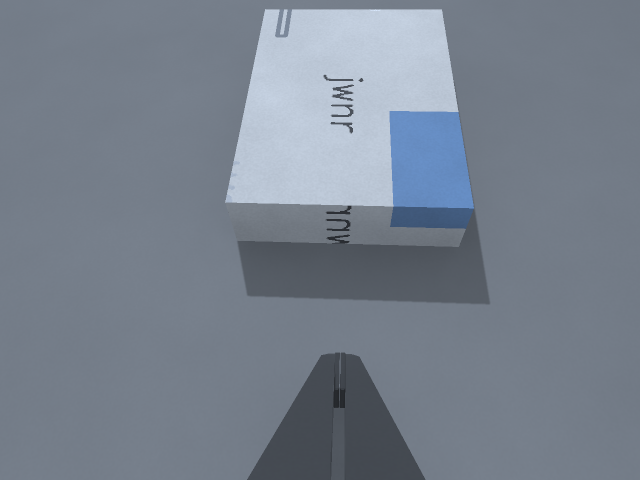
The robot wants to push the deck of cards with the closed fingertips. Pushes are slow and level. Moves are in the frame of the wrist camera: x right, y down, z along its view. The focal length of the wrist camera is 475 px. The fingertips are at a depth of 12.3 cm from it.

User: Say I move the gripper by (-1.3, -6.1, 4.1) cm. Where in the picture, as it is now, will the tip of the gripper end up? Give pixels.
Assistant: (297, 153)

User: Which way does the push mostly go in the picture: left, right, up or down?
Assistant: up

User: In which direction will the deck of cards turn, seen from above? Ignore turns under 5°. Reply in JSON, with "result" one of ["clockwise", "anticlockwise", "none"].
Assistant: {"result": "clockwise"}

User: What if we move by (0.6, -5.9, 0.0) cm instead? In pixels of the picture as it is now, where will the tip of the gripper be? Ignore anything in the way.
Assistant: (361, 131)
